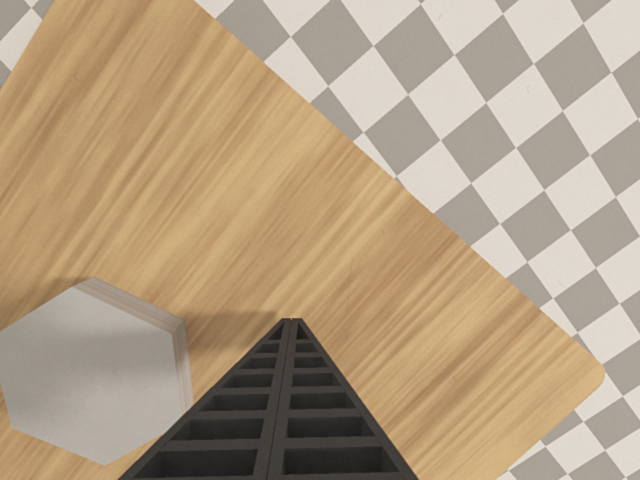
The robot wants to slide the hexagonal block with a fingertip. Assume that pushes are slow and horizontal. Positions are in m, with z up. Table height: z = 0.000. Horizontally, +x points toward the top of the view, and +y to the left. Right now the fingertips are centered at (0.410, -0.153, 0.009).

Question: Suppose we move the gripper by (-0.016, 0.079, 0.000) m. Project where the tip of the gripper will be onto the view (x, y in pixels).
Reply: (117, 370)

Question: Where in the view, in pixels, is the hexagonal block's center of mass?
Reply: (99, 372)

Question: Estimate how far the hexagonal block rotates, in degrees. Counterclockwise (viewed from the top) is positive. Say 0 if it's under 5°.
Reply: 0

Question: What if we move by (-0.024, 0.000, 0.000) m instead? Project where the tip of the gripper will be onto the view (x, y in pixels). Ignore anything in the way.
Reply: (293, 384)

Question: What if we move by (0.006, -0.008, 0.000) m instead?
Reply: (310, 324)

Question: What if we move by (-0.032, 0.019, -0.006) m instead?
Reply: (255, 391)

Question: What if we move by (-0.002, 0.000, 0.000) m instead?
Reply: (292, 340)

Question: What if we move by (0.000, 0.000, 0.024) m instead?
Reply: (288, 368)
